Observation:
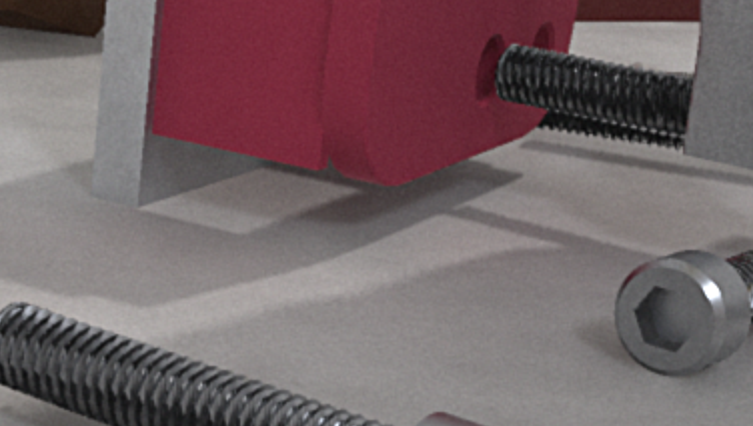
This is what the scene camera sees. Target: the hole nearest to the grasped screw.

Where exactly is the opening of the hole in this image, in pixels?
(490, 70)
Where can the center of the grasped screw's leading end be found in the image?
(507, 71)
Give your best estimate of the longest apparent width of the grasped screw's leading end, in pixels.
57
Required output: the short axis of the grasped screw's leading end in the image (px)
26
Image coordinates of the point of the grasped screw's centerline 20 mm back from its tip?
(615, 93)
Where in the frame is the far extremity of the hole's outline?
(501, 72)
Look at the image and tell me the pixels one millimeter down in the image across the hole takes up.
6.0
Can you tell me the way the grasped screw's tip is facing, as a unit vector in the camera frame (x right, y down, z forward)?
[-0.76, -0.28, 0.58]
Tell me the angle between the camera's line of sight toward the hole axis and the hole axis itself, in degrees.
70
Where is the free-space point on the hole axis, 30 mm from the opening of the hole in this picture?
(664, 102)
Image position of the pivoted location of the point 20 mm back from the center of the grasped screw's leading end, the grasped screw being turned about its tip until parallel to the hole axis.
(621, 92)
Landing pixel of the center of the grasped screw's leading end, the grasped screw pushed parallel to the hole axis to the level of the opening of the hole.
(498, 70)
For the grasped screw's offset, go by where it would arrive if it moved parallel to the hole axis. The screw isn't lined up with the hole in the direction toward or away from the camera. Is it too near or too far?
Too far
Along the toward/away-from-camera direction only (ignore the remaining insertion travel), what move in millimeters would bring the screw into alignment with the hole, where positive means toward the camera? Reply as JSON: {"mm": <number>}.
{"mm": 3.8}
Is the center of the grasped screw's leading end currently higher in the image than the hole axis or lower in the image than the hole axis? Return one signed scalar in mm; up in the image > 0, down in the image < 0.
0.3
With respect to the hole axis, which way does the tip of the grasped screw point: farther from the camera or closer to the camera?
farther
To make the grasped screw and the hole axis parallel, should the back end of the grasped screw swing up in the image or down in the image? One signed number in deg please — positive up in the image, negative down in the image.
1
